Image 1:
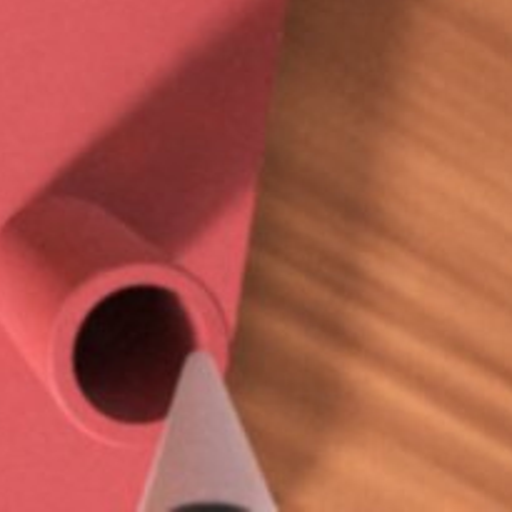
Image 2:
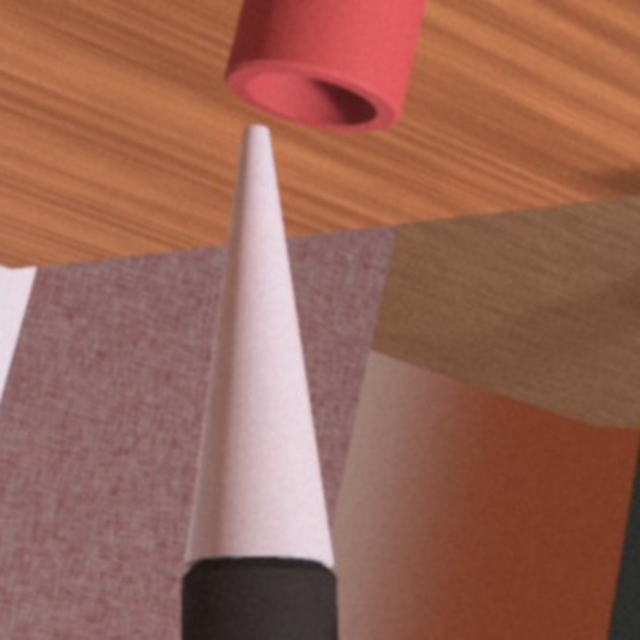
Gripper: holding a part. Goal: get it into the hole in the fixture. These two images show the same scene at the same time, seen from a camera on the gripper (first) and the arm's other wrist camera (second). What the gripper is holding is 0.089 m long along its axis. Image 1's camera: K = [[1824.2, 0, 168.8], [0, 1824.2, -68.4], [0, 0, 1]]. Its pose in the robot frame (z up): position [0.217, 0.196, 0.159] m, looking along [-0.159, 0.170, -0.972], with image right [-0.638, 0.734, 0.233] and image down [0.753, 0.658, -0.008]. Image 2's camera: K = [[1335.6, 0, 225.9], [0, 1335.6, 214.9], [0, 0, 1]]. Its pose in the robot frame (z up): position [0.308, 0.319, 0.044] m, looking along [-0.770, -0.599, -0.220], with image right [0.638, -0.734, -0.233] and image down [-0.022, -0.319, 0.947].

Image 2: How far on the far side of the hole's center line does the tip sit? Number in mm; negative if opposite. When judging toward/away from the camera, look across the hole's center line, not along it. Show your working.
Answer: Image 2: tip at (255, 131), hole at (310, 100)
Image 1: tip at (200, 364), hole at (141, 354)
Let g be the gap along the axis, d the offset away from image 2's camera, and s the offset to the right in image 2
s ≈ -4.2 mm
In image 2 it looks 3.7 mm out along the axis: 0.95 g + 0.31 d + 0.01 s = 3.7
In image 1 it looks 4.1 mm out along the axis: 0.3 g - 0.66 d - 0.69 s = 4.1
Solving: g = 3.9 mm, d = 0.0 mm
Answer: 0.0
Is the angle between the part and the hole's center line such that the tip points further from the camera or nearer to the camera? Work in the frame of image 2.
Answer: Further
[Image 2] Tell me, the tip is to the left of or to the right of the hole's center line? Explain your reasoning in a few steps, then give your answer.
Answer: Tip at (255, 131), hole at (310, 100)
Gap along the axis ≈ 4.0 mm
Pushed straight in, it lands at (265, 89)
Its miss has a component of 46.7 px to the left
Scale that way ≈ 11.18 px/mm
Offset = 46.7 / 11.18 = 4.2 mm
Answer: Left
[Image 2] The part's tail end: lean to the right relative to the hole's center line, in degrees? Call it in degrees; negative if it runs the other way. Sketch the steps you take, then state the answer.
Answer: Tip at (255, 131)
30 mm back along its center line: (258, 468)
If it were straight, that would be at (173, 464)
The difference has a component of 82.5 px to the right
At about 12.18 px/mm, that's 82.5 / 12.18 = 6.8 mm
Its tail end leans asin(6.8 / 30) = 13° that way, so its tip points to the left
Answer: 13
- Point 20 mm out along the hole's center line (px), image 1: (199, 412)
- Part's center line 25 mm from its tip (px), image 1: (205, 498)
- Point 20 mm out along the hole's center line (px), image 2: (260, 316)
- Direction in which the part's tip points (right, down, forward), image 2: [0.00, -0.93, 0.37]
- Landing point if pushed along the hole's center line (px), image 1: (188, 353)
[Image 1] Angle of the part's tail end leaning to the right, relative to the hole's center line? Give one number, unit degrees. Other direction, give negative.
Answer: -13
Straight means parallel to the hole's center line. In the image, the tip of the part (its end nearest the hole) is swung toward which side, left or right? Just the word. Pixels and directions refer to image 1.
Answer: right
